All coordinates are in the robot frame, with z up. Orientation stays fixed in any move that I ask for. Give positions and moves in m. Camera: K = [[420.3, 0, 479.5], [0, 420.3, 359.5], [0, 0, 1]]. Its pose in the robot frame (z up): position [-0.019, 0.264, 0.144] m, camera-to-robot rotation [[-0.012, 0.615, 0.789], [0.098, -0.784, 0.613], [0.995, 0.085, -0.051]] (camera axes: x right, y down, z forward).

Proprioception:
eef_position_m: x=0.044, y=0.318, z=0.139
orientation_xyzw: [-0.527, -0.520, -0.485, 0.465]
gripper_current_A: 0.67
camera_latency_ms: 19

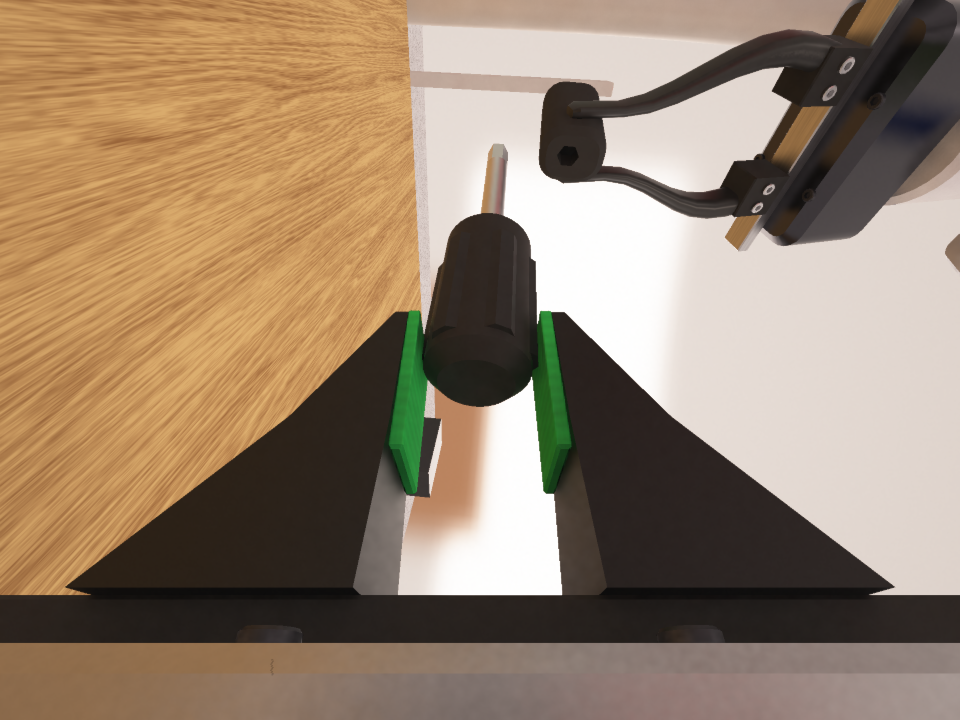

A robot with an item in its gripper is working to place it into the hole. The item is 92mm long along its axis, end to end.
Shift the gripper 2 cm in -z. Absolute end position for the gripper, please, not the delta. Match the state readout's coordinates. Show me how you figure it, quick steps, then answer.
Now at x=0.044, y=0.318, z=0.139
Move by x=0.000, y=0.000, z=-0.020
x: 0.044 + 0.000 = 0.044
y: 0.318 + 0.000 = 0.318
z: 0.139 - 0.020 = 0.119
Answer: x=0.044, y=0.318, z=0.119
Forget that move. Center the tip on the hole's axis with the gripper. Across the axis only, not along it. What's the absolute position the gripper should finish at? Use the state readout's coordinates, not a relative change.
x=0.046, y=0.317, z=0.161
